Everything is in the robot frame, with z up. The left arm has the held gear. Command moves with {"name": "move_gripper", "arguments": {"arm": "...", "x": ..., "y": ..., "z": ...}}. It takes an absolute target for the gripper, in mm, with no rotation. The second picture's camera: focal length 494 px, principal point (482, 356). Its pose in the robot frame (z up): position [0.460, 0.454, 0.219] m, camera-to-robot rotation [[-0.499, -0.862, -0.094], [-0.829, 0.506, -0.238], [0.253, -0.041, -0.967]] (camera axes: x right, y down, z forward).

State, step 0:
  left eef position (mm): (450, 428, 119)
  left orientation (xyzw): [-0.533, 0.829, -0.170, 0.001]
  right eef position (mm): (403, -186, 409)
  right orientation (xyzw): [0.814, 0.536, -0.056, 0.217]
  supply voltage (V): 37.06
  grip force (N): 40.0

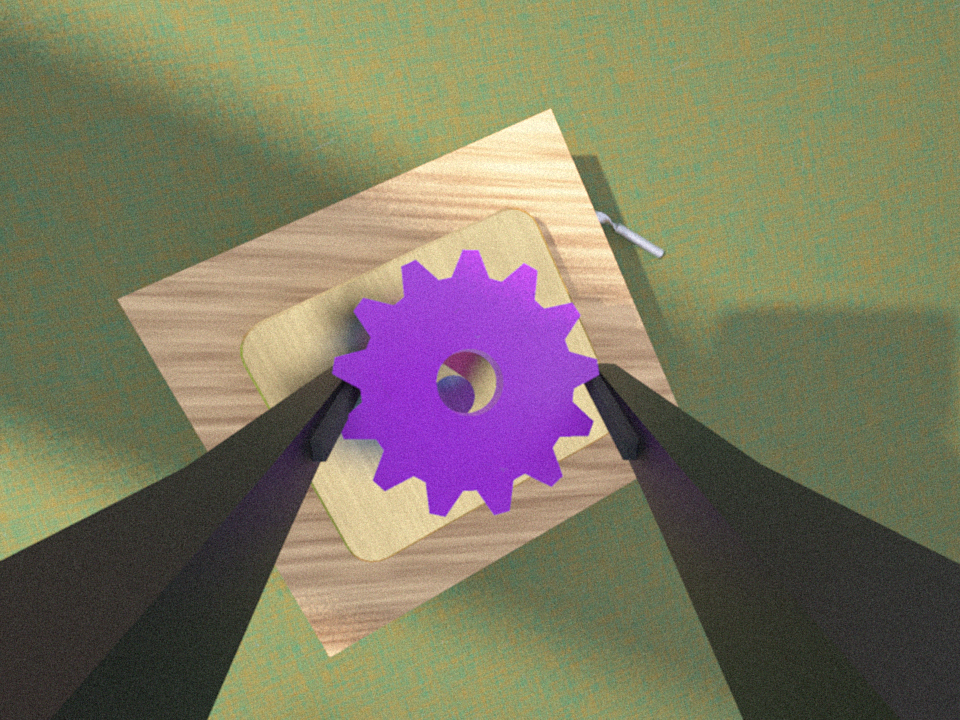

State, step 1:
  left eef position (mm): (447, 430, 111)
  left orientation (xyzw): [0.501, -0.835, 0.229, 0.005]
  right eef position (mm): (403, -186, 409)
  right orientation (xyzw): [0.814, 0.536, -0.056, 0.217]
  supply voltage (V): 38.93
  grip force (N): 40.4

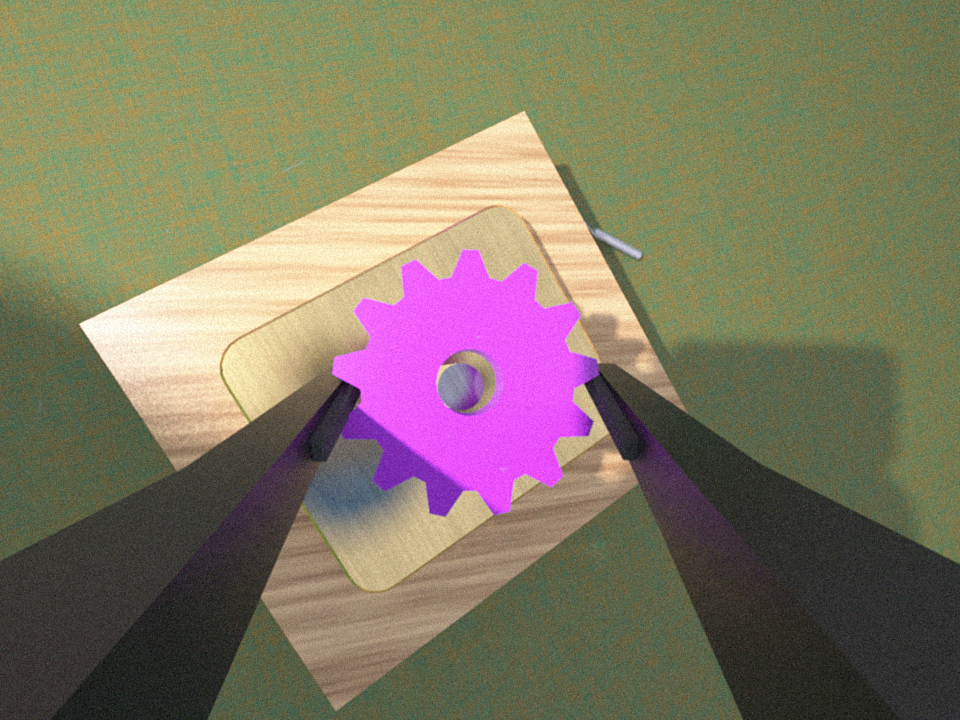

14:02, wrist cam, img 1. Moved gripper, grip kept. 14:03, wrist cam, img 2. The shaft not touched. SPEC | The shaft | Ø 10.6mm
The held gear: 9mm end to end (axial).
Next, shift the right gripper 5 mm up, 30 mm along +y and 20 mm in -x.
{"name": "move_gripper", "arguments": {"arm": "right", "x": 383, "y": -156, "z": 414}}
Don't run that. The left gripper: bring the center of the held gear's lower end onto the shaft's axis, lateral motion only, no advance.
{"name": "move_gripper", "arguments": {"arm": "left", "x": 446, "y": 431, "z": 111}}
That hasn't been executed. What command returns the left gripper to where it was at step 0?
{"name": "move_gripper", "arguments": {"arm": "left", "x": 450, "y": 428, "z": 119}}
